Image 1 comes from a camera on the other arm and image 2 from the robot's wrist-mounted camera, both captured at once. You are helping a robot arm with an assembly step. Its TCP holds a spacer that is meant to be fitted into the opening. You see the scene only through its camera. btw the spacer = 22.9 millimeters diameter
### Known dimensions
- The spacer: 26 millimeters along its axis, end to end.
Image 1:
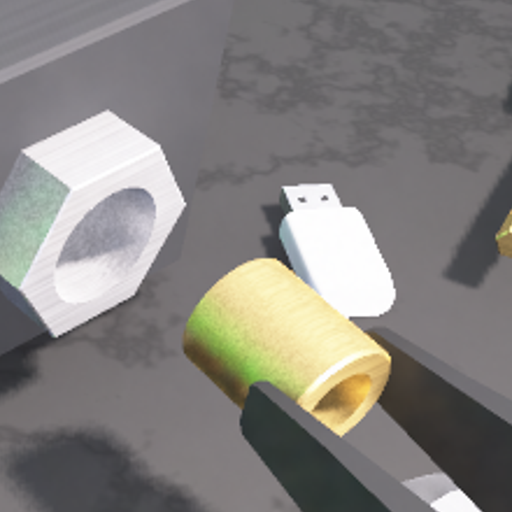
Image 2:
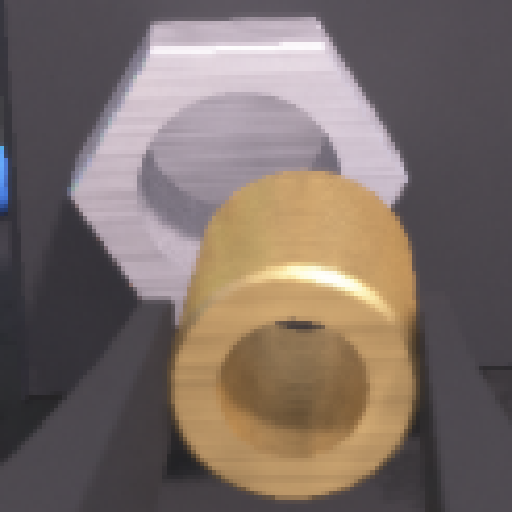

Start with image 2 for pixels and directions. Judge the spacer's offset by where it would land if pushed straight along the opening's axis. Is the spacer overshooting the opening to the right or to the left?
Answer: right
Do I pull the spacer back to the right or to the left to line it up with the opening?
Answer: left
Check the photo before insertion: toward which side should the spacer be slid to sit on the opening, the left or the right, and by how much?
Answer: The left, 6.1 mm
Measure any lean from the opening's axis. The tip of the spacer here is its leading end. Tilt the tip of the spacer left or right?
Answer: Left
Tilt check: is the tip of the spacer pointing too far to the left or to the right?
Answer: right
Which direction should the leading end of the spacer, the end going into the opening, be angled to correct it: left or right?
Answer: left
